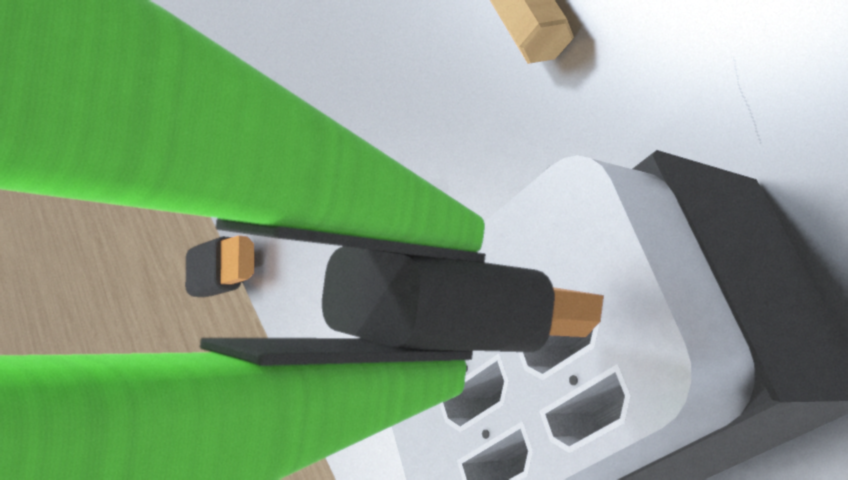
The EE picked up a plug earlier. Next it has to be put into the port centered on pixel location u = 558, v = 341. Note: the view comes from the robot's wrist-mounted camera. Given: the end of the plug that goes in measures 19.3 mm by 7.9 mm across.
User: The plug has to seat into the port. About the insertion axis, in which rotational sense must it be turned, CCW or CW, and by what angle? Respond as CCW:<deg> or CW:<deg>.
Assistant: CCW:36

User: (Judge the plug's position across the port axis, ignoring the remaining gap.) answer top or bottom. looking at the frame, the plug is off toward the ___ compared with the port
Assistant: top

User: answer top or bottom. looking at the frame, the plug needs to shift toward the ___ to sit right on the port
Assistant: bottom

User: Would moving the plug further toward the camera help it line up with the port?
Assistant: No
